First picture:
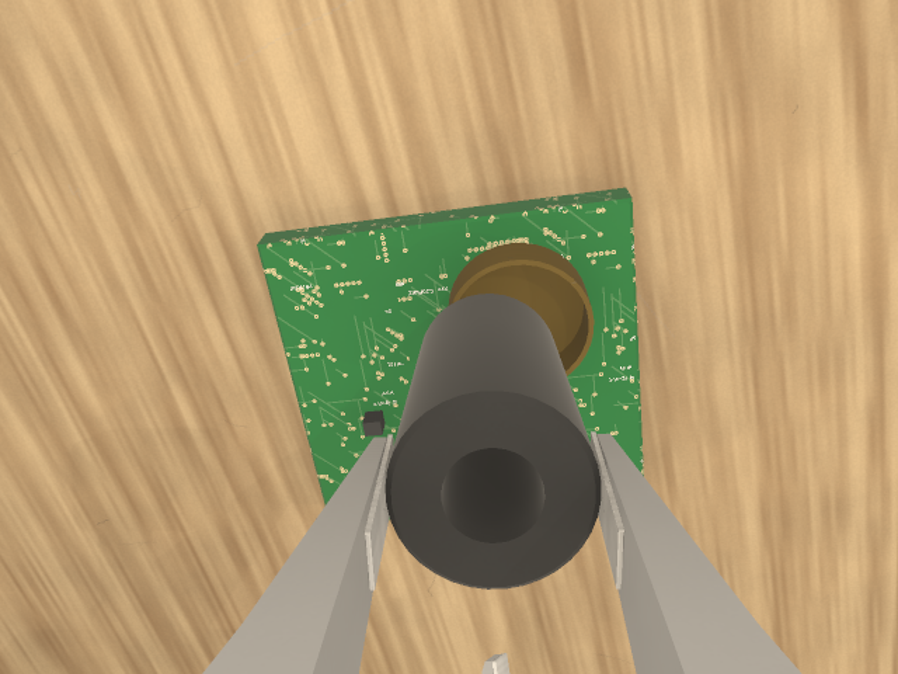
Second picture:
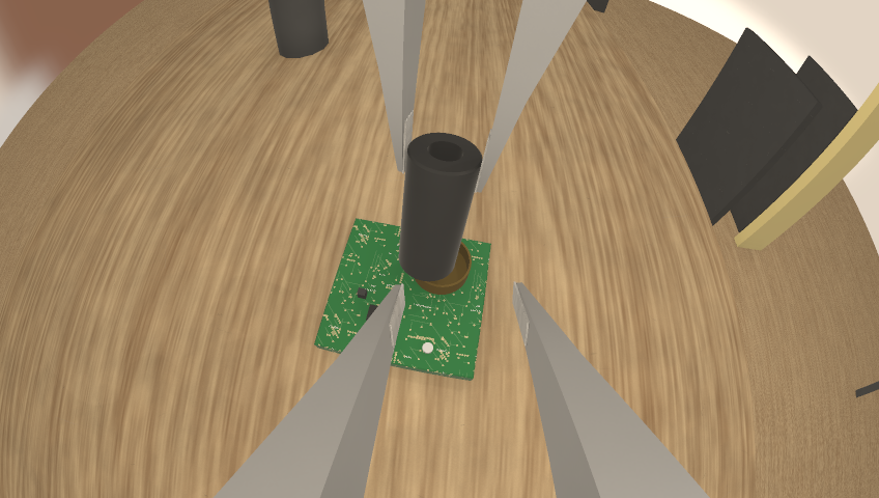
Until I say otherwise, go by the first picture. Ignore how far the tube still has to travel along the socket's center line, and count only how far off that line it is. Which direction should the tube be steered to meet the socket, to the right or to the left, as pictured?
It should be steered to the right.

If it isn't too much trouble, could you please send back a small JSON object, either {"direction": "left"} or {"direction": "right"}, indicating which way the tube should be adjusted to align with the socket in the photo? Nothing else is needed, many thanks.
{"direction": "right"}

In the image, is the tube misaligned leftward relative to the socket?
Yes

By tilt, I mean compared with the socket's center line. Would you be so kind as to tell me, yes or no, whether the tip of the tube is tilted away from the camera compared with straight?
Yes

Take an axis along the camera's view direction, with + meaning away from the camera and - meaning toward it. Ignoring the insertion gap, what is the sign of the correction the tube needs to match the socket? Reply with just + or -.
-

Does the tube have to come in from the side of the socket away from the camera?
Yes
